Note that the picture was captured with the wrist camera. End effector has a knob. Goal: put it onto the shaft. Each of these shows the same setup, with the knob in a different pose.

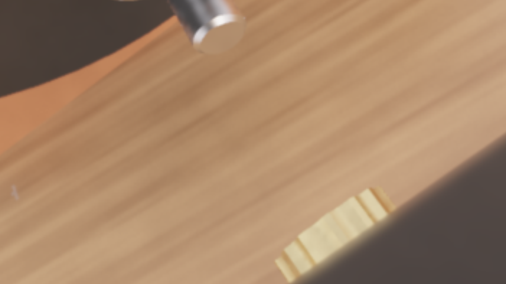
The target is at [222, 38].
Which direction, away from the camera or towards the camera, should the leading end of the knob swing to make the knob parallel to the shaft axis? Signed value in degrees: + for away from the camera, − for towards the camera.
5.7

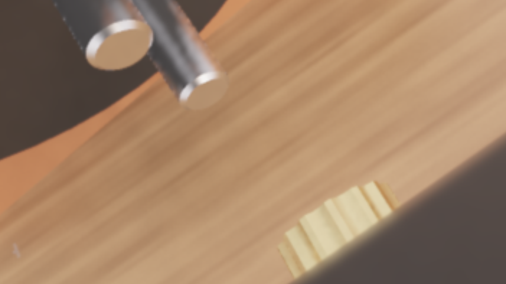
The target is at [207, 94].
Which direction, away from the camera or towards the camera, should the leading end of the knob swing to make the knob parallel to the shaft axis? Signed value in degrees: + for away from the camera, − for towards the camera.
1.0
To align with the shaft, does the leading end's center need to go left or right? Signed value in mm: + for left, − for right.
4.8

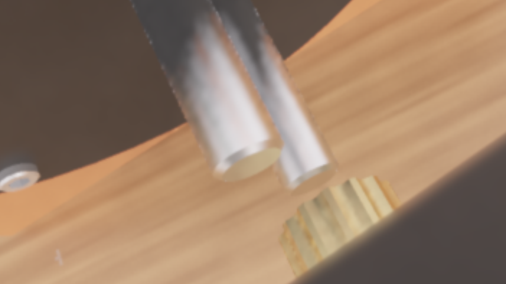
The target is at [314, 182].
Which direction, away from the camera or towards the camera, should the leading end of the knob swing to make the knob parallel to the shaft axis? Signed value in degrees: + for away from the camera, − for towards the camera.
-14.3
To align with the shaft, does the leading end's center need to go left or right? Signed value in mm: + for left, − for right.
0.6

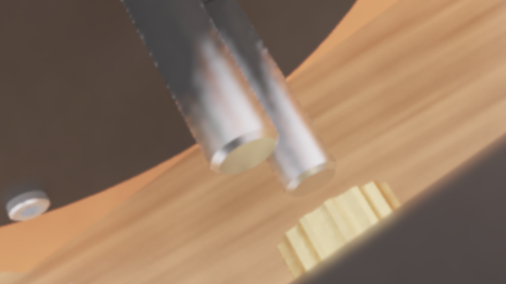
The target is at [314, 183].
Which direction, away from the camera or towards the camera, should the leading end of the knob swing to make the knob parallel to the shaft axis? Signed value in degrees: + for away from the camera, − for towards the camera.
0.0
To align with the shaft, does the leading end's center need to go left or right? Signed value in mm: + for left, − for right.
-0.1

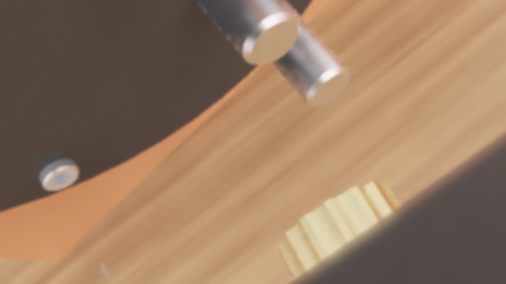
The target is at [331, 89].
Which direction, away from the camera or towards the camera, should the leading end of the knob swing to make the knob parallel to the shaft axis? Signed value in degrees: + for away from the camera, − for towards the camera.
1.8
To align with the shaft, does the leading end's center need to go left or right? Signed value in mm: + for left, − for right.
-11.5

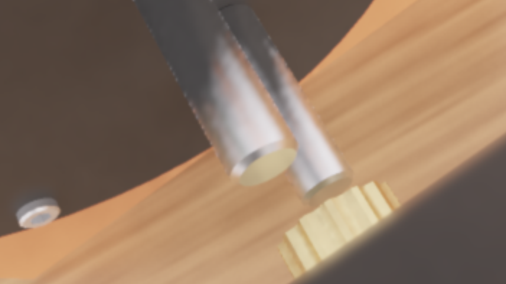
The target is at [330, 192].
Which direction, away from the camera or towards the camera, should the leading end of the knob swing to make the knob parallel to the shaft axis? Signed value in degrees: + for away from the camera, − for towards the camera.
0.0
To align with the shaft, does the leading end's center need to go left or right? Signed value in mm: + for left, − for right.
-1.4

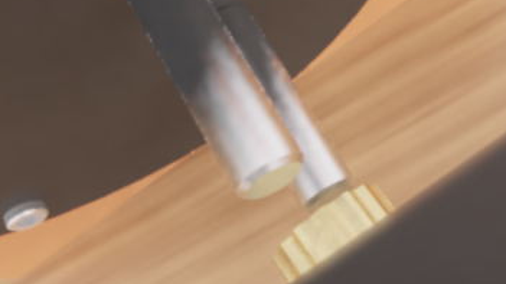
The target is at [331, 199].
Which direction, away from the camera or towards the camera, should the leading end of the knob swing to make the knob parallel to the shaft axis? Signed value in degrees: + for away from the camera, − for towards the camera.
-1.2
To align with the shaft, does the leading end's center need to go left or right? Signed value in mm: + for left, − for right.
-2.2

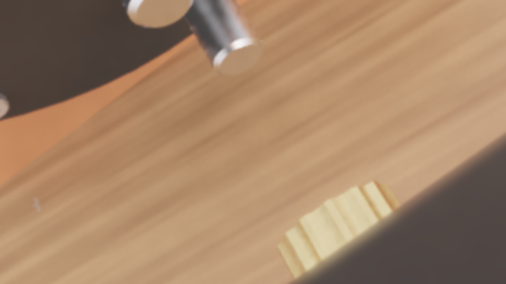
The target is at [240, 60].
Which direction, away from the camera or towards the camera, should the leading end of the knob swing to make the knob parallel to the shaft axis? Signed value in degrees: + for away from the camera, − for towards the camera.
0.0
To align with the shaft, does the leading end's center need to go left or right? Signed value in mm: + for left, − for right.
0.0
